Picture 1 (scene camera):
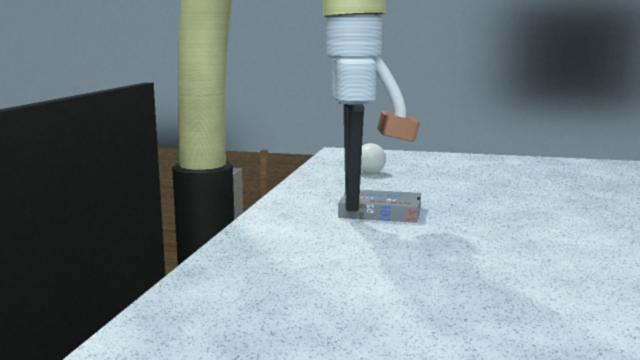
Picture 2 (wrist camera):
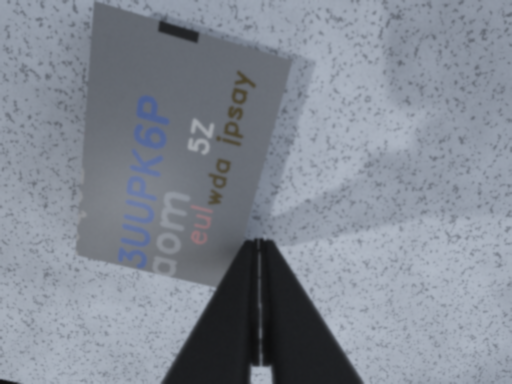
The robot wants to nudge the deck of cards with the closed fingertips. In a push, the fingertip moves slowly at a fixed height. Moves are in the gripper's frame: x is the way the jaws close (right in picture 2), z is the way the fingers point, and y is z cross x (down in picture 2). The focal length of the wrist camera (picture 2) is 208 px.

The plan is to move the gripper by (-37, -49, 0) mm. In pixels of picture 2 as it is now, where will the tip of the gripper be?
(163, 141)

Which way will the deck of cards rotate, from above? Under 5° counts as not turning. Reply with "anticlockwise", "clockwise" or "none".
none
